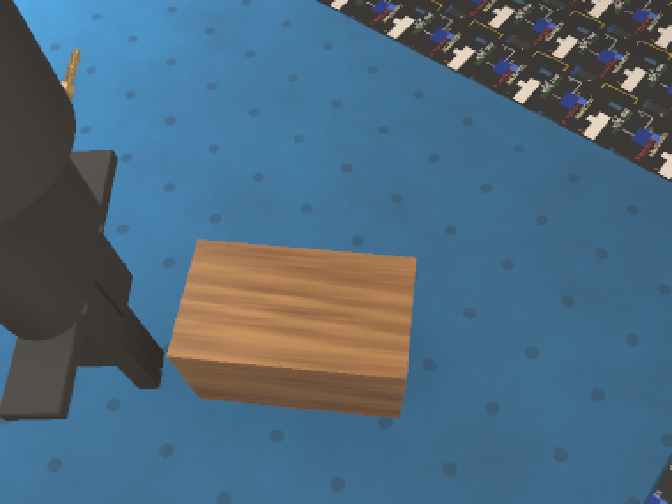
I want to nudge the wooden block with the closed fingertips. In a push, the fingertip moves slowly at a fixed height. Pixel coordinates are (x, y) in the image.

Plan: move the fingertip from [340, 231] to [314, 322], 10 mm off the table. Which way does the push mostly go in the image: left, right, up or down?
down

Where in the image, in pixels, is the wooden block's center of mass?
[302, 331]

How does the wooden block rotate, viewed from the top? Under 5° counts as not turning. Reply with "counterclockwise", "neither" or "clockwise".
neither
